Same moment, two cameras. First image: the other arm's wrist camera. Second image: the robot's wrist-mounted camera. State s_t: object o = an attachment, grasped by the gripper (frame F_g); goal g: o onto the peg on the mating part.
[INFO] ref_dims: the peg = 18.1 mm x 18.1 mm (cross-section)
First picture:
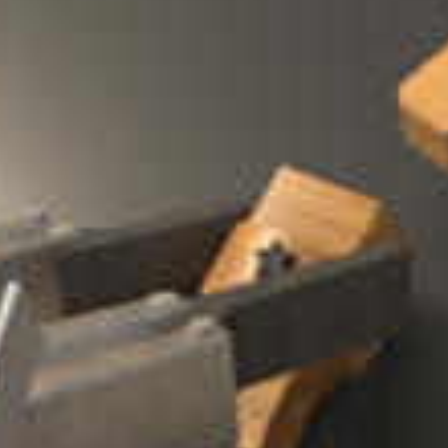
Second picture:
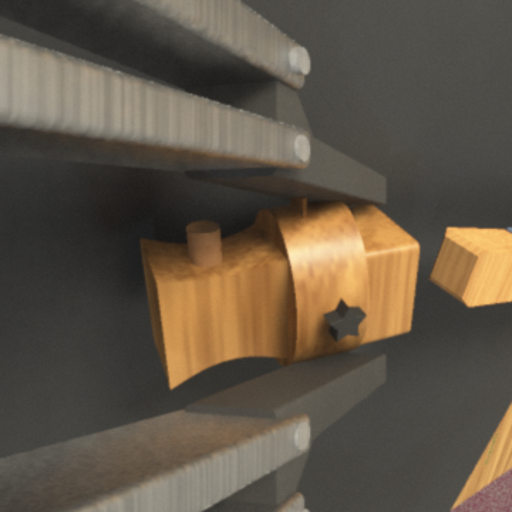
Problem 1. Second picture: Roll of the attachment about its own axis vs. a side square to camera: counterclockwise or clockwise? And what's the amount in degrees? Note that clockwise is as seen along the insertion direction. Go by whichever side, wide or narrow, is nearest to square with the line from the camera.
33 degrees clockwise
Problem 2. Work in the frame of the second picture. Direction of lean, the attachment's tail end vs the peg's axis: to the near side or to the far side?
Far side
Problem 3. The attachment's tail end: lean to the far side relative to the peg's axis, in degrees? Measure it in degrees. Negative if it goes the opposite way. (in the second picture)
17
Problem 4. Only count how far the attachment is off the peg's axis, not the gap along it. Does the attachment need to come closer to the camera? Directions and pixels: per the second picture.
Yes.
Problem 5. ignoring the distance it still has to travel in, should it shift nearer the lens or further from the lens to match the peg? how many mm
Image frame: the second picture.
nearer the lens, 2 mm
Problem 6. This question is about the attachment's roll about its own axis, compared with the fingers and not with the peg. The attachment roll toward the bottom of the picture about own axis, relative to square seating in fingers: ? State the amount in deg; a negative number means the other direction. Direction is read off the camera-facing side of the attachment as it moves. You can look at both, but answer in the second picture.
27
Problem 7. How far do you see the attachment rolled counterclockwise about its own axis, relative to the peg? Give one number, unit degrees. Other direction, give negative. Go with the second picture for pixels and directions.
1
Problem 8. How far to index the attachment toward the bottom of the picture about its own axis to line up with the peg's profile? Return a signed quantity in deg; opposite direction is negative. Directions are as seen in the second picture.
1
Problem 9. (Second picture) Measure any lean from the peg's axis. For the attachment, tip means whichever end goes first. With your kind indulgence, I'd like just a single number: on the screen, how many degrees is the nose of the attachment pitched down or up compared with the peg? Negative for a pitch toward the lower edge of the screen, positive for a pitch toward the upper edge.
+8°
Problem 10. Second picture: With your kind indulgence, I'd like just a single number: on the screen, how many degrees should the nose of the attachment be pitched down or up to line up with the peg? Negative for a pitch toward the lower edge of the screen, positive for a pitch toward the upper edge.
-8°
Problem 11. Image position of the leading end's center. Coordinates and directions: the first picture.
(349, 211)
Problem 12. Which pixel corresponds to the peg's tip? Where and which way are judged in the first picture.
(424, 137)
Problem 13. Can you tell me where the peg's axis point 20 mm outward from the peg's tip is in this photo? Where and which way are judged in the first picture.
(363, 191)
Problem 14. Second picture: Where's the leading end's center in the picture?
(389, 266)
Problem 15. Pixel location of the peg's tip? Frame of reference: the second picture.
(453, 266)
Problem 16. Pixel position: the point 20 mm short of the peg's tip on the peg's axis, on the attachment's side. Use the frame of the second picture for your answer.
(407, 269)
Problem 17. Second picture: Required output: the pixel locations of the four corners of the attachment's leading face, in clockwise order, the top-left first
(370, 201), (421, 243), (410, 334), (364, 285)
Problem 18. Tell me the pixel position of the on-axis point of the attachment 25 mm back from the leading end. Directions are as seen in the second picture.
(301, 284)
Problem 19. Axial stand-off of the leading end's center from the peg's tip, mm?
25 mm
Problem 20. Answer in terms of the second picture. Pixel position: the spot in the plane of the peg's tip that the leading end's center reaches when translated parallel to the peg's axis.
(449, 264)
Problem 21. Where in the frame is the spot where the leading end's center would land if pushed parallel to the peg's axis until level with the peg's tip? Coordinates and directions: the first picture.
(425, 142)
